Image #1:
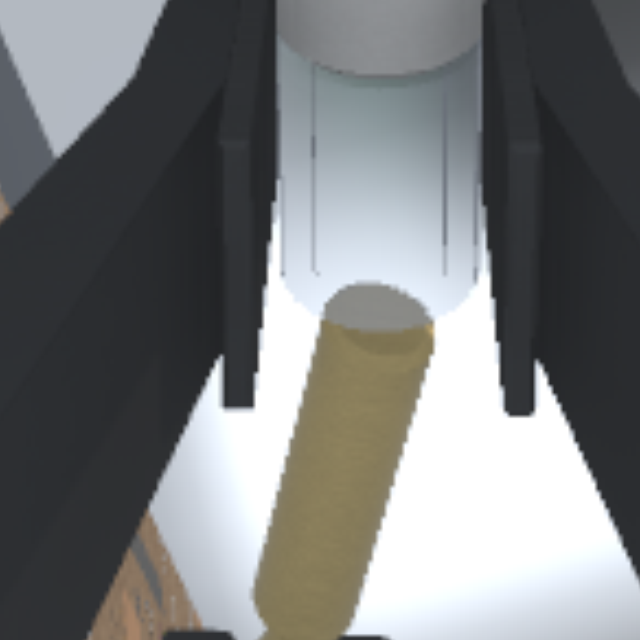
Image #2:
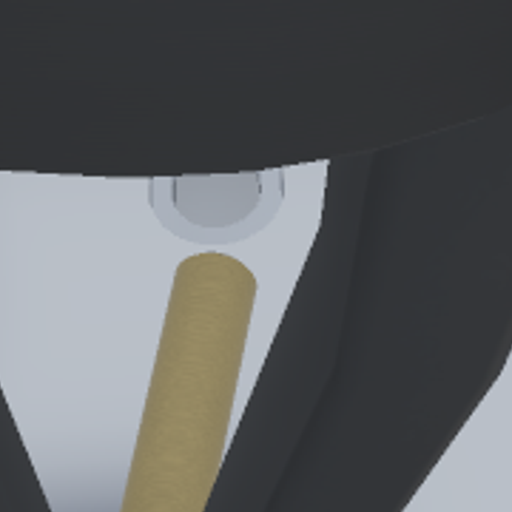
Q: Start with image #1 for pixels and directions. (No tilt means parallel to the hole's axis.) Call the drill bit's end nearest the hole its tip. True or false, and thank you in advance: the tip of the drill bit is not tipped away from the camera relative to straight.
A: True
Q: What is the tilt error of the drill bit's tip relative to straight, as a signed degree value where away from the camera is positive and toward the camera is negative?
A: -7°
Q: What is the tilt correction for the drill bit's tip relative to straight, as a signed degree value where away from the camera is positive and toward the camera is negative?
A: +7°
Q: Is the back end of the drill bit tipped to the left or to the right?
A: left
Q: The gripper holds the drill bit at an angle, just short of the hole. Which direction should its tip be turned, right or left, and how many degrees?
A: Left, 11 degrees
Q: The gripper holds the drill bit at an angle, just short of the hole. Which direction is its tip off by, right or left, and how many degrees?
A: Right, 11 degrees
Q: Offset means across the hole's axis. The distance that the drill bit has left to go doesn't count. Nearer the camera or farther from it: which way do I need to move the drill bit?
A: Nearer the camera.
